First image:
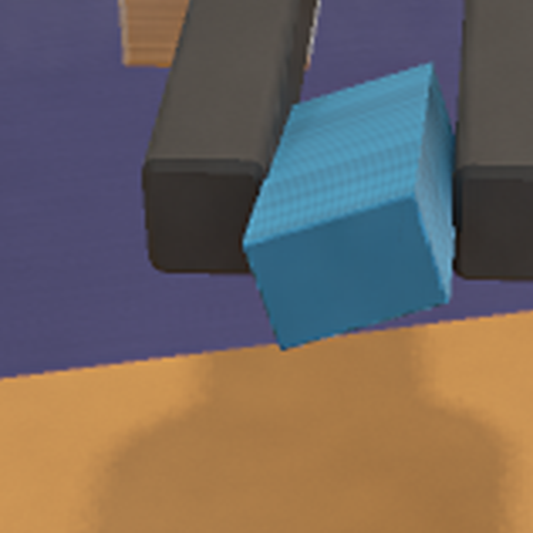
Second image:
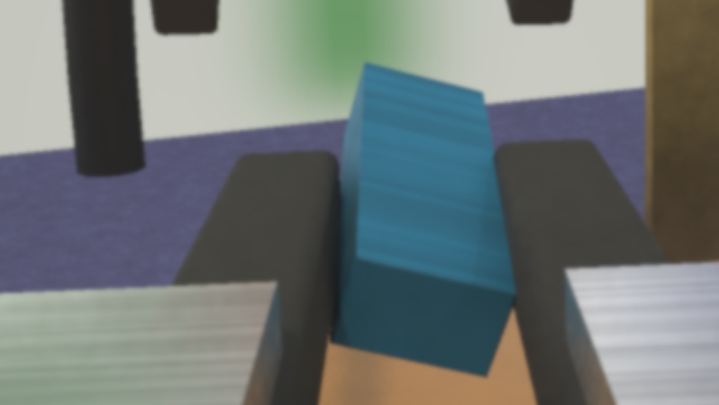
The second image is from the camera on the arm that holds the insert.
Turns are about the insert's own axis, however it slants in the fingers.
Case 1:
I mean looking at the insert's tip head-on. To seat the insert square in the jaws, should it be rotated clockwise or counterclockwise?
clockwise

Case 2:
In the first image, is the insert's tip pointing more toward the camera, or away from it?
toward

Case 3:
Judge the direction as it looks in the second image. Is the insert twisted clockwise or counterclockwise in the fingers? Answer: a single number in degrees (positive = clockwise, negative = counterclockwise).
18

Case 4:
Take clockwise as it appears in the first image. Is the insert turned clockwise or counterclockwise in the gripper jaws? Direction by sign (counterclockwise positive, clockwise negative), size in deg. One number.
18
